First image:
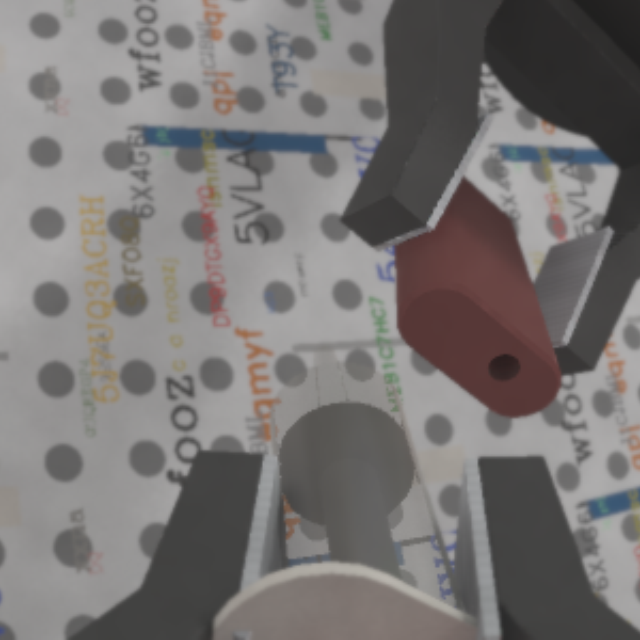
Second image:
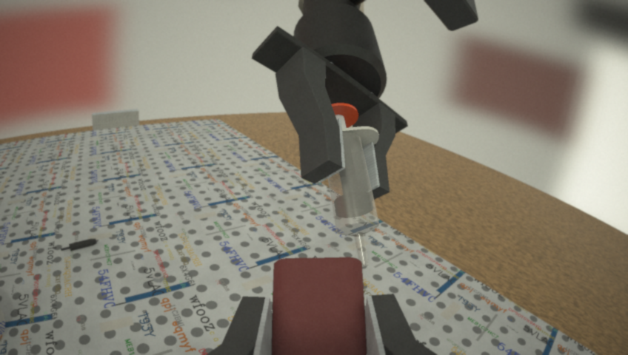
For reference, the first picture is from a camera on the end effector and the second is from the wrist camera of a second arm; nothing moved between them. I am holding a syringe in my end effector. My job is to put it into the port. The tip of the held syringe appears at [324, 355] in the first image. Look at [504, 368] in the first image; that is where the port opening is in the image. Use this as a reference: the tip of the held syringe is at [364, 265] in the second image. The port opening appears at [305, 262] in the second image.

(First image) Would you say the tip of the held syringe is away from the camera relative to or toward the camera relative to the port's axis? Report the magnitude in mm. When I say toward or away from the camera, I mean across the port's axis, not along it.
6 mm toward

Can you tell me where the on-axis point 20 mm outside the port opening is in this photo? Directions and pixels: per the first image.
[519, 442]

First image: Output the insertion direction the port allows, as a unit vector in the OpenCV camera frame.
[0.03, -0.31, 0.95]

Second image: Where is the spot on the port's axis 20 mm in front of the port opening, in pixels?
[305, 214]

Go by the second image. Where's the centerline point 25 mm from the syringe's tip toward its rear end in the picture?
[354, 212]

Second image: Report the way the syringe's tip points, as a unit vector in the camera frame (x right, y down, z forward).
[0.12, 0.89, -0.43]

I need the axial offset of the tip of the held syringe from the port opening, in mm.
2

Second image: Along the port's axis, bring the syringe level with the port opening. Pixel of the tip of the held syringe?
[364, 271]

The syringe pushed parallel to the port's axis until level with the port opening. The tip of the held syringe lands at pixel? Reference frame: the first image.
[325, 346]

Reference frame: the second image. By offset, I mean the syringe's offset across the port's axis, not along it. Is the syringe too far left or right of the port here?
right

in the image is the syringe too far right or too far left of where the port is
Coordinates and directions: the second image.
too far right
